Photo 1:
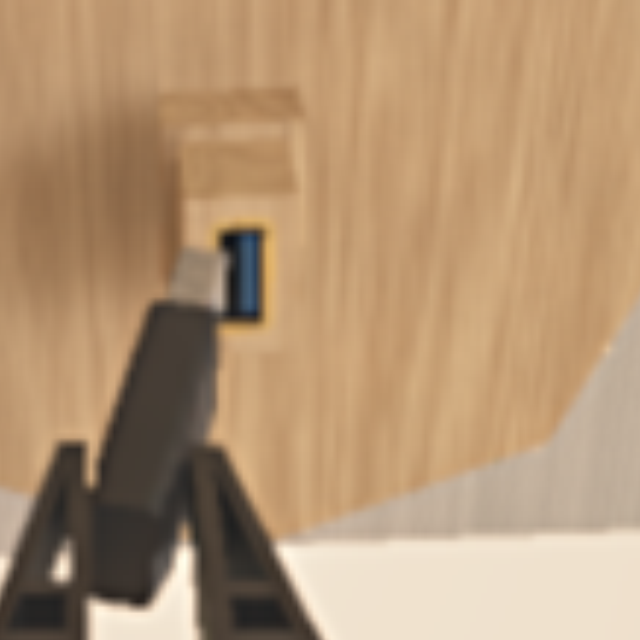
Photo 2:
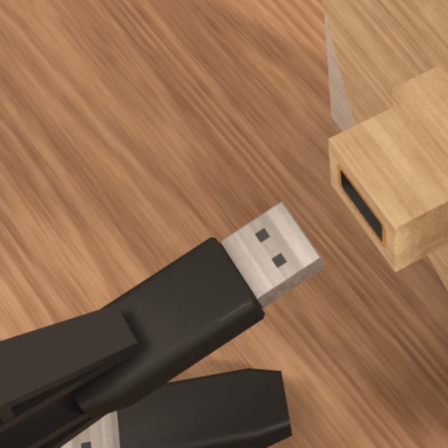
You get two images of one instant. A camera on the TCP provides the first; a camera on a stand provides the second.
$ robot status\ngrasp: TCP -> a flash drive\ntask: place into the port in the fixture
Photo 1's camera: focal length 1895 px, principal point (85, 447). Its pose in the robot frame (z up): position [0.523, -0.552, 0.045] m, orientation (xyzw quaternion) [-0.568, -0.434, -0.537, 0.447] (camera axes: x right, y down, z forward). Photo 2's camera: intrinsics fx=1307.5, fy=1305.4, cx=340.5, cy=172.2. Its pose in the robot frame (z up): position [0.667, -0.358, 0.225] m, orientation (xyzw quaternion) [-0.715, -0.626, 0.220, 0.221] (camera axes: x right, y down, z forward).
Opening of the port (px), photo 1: (241, 277)
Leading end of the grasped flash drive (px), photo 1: (201, 297)
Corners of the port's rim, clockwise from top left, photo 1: (218, 227), (265, 225), (264, 324), (219, 326)
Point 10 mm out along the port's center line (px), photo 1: (248, 326)
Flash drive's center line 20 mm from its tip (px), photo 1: (168, 407)
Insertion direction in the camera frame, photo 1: [-0.01, -0.59, 0.81]
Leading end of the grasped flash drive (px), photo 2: (304, 233)
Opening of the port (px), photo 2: (361, 205)
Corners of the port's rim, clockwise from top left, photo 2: (340, 168), (382, 224), (382, 243), (341, 187)
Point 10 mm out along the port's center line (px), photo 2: (305, 233)
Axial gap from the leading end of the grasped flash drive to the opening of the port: 8.7 mm
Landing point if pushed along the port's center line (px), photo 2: (352, 209)
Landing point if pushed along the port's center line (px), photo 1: (196, 254)
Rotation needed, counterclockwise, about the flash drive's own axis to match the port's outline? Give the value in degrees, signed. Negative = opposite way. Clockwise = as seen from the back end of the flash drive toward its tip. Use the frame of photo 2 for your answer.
4
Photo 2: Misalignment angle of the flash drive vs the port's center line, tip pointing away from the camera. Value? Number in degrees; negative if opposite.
-11
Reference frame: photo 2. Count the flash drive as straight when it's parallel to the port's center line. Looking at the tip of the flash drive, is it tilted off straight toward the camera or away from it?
Toward
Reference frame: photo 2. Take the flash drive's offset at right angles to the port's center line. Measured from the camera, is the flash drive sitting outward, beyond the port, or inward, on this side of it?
Outward
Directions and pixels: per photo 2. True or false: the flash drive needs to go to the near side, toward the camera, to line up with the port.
True
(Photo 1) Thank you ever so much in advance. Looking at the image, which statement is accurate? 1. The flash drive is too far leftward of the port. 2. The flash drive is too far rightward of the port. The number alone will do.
1
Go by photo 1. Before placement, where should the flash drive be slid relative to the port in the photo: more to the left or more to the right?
It should be slid more to the right.
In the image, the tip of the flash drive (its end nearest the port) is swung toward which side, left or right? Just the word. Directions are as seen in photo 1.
right
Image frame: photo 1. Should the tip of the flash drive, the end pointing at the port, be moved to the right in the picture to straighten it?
No
